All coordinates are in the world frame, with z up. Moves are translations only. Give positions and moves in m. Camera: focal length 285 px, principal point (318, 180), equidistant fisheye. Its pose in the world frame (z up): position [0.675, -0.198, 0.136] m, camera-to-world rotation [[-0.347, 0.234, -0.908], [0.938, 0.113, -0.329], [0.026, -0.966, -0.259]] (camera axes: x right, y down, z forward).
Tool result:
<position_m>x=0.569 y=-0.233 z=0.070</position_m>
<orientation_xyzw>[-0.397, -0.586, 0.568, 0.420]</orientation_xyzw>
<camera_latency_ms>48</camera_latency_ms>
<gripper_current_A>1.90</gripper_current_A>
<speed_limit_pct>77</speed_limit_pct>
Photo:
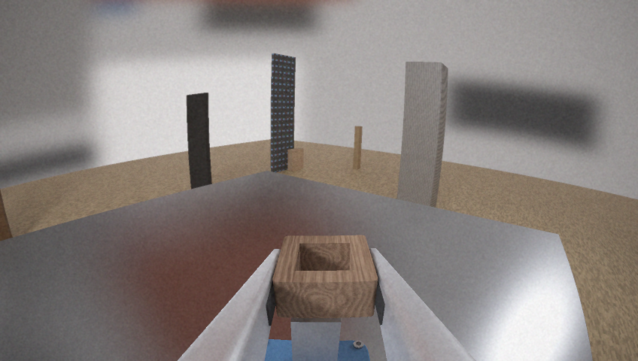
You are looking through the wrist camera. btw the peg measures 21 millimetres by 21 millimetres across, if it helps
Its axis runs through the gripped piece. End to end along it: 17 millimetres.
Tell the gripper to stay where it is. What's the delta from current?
x=0.000 y=0.000 z=0.000
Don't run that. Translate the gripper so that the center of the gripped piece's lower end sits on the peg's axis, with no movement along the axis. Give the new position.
x=0.570 y=-0.237 z=0.070
